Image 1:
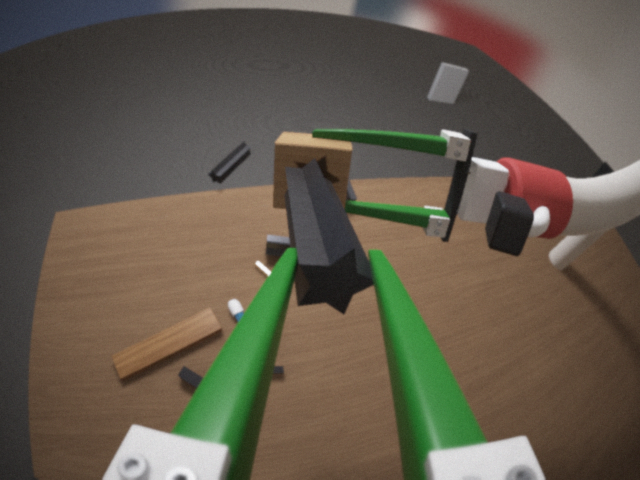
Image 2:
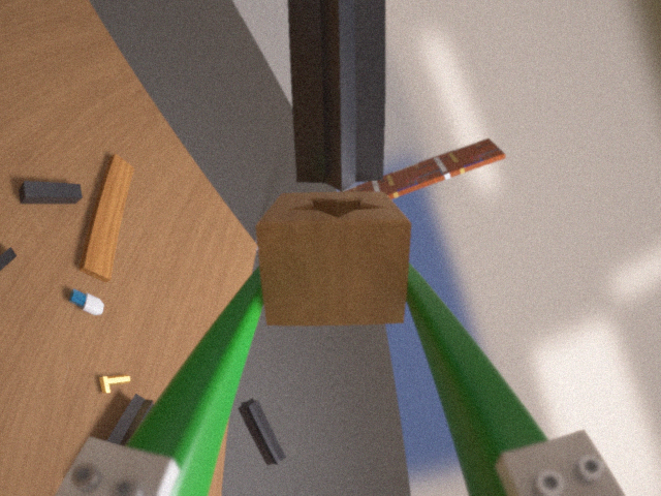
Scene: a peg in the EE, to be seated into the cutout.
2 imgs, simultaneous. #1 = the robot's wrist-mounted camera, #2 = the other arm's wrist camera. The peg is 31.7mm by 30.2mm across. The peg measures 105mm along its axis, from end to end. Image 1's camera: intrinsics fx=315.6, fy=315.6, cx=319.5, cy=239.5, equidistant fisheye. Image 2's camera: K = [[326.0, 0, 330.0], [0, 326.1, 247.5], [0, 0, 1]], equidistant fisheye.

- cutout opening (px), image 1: (315, 178)
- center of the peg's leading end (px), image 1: (305, 181)
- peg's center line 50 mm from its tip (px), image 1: (315, 216)
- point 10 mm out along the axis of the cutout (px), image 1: (314, 183)
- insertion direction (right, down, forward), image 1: [0.05, -0.51, 0.86]
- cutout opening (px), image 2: (336, 204)
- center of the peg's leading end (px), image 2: (339, 176)
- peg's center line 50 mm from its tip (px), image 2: (337, 42)
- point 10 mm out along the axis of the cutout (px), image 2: (336, 178)
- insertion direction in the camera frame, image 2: [0.02, 0.94, 0.34]
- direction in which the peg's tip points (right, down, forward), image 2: [0.02, 0.86, 0.52]
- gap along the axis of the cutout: 9.9 mm
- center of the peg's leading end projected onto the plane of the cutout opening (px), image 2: (339, 201)
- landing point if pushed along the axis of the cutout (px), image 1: (306, 176)

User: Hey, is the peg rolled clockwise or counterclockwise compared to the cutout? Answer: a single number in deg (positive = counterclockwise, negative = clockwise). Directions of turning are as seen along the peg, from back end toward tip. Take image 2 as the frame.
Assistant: 1

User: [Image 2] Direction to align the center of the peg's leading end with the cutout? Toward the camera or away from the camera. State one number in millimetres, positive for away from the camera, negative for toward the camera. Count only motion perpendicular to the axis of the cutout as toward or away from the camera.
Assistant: -5.7

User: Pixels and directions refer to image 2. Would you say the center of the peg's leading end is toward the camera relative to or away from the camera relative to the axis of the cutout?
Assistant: away

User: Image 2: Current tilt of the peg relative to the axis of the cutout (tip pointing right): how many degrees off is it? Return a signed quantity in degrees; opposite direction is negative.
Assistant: 0

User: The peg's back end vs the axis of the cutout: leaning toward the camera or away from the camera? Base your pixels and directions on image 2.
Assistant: toward

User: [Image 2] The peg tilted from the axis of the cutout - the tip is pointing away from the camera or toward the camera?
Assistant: away
